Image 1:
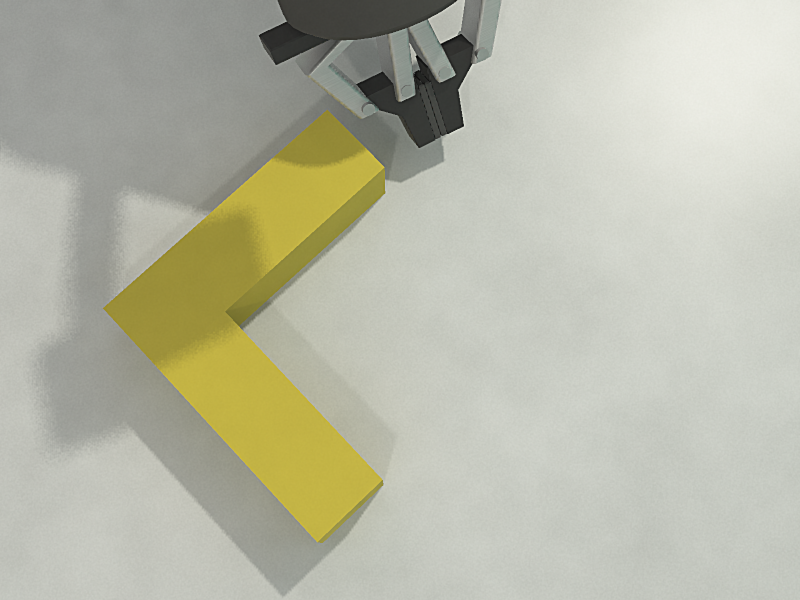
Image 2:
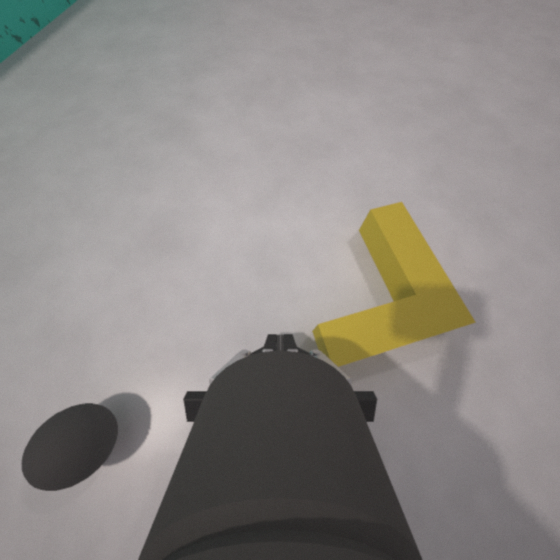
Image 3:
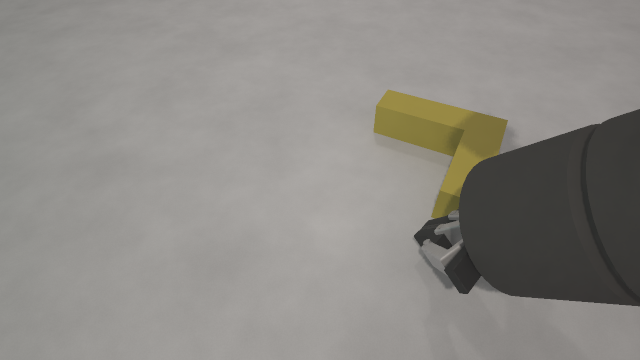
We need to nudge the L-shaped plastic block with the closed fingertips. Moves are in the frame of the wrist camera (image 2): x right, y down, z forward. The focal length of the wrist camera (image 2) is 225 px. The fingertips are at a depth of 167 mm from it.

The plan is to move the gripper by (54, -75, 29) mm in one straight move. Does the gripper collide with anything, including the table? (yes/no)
yes
